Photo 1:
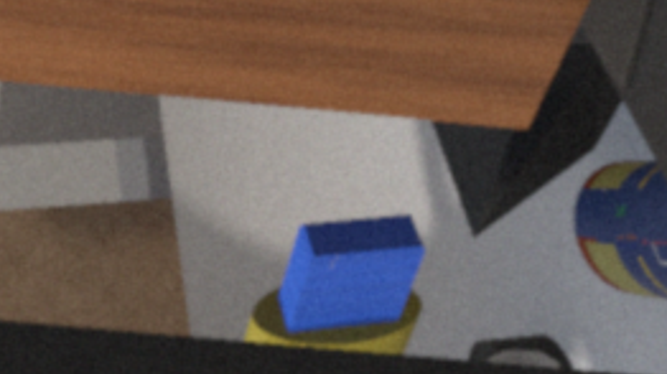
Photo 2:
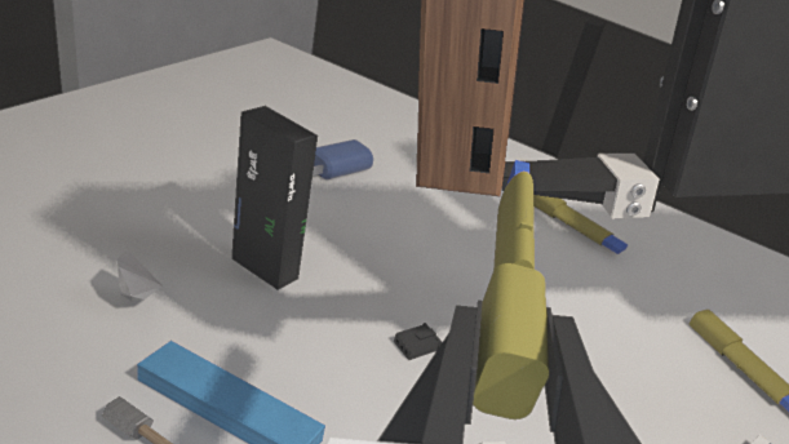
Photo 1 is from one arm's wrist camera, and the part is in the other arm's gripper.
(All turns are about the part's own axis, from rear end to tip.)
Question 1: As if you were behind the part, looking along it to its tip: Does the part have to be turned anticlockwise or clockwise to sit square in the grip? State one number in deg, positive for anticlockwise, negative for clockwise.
11.0
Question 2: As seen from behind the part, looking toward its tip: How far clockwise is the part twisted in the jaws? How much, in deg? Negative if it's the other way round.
11.0
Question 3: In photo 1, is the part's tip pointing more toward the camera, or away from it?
Toward
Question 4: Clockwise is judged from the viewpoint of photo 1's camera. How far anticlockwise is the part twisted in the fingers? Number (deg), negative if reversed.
11.0
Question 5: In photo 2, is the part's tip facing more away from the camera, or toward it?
Away
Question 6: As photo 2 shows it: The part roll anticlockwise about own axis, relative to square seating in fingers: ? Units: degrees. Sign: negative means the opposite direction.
-11.0
